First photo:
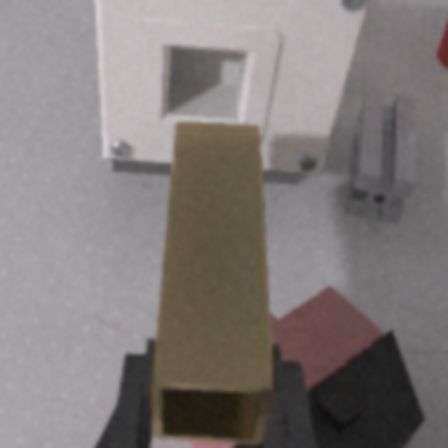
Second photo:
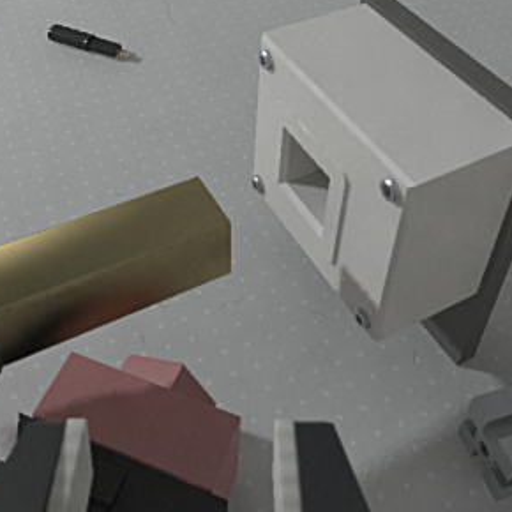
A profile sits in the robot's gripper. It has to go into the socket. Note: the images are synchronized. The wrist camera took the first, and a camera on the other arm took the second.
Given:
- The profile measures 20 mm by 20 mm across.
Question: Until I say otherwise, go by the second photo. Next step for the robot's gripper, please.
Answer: Move the profile 2.2 mm toward the top of the picture and 2.0 mm to the far side. Then push it straight in.
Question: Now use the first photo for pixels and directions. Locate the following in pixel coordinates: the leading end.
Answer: [215, 157]
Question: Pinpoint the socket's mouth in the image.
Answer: [205, 88]
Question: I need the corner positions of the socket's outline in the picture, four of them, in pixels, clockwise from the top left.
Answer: [169, 50], [247, 56], [237, 123], [166, 118]
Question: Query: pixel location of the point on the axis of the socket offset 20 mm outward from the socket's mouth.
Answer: [204, 133]
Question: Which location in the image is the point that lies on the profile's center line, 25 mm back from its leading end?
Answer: [213, 230]
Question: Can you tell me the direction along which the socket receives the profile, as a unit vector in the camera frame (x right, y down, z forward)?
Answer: [0.04, -0.78, 0.63]
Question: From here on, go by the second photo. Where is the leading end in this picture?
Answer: [213, 224]
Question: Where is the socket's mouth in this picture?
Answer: [302, 181]
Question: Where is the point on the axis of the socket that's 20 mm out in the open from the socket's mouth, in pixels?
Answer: [240, 205]
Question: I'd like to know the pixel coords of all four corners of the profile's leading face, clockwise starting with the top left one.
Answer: [196, 173], [231, 222], [231, 275], [198, 225]
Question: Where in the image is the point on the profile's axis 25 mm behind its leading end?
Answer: [125, 258]
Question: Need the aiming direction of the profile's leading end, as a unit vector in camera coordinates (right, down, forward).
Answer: [0.88, -0.27, 0.38]
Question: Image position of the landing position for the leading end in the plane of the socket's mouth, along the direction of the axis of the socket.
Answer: [307, 188]
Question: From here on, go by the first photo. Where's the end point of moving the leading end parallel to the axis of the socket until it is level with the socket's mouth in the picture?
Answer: [216, 88]
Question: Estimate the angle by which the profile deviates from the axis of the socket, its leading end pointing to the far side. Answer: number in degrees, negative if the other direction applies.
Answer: 0
